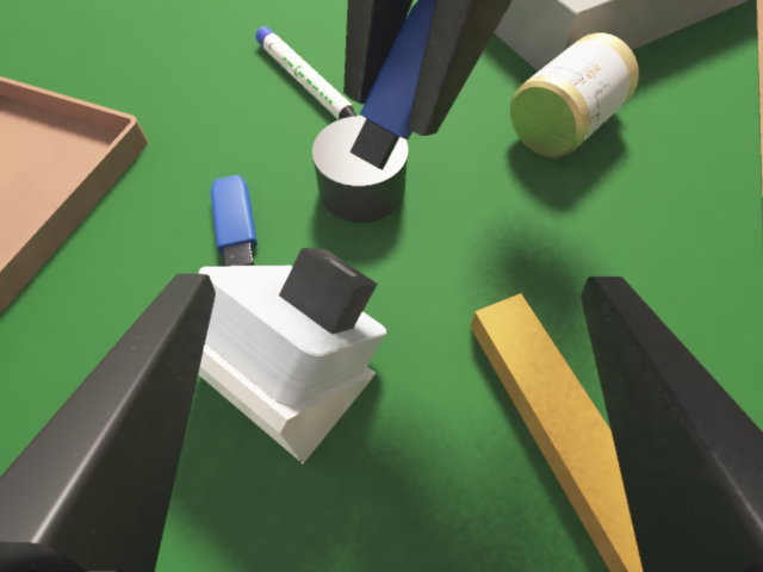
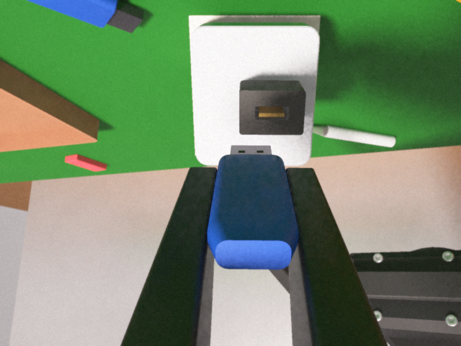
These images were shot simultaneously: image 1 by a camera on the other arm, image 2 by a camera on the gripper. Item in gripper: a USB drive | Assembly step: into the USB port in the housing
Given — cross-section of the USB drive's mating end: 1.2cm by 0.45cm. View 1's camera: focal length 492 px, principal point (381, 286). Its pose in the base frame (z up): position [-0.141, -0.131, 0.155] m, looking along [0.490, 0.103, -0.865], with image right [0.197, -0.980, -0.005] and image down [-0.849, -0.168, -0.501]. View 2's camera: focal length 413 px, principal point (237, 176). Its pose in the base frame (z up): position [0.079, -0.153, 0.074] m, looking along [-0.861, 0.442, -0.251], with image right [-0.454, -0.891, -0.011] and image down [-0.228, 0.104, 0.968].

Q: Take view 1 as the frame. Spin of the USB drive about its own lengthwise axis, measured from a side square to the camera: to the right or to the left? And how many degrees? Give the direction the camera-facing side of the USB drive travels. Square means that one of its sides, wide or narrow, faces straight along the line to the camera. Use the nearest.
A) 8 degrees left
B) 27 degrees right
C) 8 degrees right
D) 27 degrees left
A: D
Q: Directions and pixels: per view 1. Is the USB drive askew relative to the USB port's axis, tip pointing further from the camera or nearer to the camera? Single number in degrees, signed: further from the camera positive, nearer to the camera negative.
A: 0
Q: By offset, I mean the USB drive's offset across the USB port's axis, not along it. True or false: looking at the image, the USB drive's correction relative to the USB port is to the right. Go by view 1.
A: True
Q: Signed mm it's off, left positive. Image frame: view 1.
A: 8 mm
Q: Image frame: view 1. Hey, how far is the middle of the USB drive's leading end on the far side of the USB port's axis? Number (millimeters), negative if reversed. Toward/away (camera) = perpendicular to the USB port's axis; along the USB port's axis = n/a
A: 2
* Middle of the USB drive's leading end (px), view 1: (366, 161)
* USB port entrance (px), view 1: (340, 266)
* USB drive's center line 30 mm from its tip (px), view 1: (410, 74)
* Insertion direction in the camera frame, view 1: [-0.47, 0.85, 0.24]
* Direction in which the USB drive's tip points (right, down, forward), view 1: [-0.47, 0.85, 0.24]
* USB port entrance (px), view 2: (271, 113)
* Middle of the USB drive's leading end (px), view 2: (250, 151)
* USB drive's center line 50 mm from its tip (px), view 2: (253, 245)
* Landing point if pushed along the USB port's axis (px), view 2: (249, 118)
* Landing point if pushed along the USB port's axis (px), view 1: (319, 254)
